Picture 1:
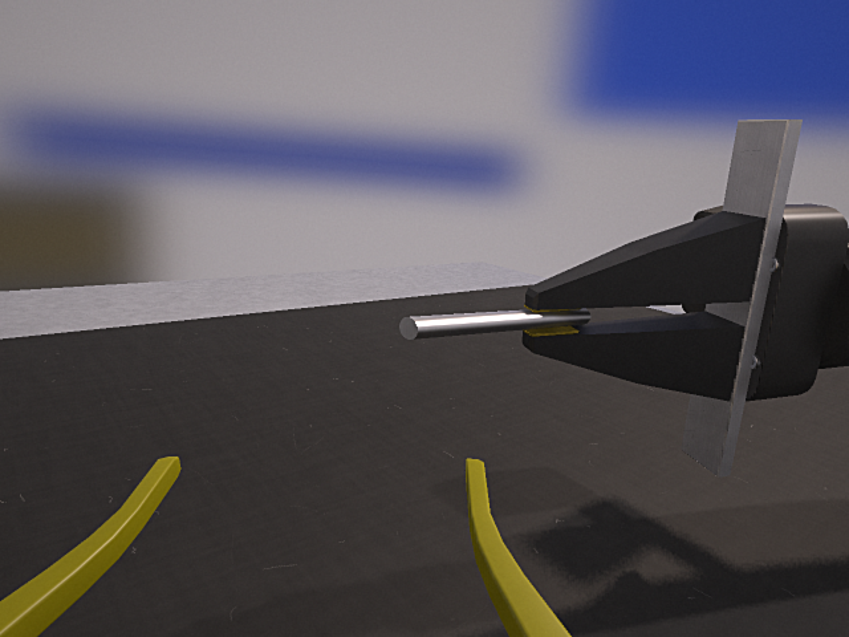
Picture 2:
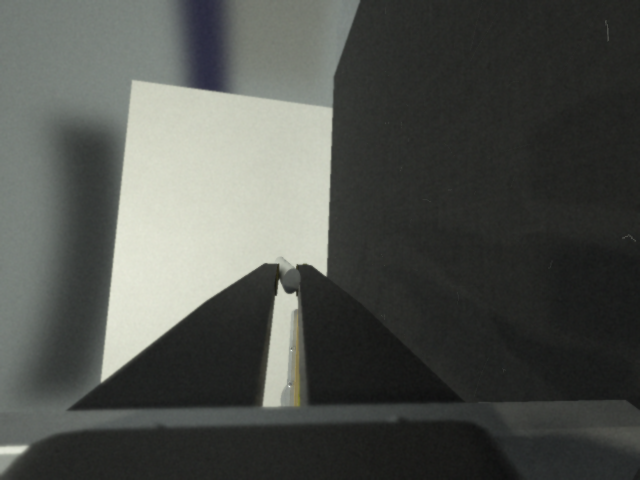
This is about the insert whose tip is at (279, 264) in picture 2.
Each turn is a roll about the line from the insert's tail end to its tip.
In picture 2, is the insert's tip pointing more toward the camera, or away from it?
away
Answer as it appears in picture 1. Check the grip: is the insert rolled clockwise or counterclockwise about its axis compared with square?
counterclockwise
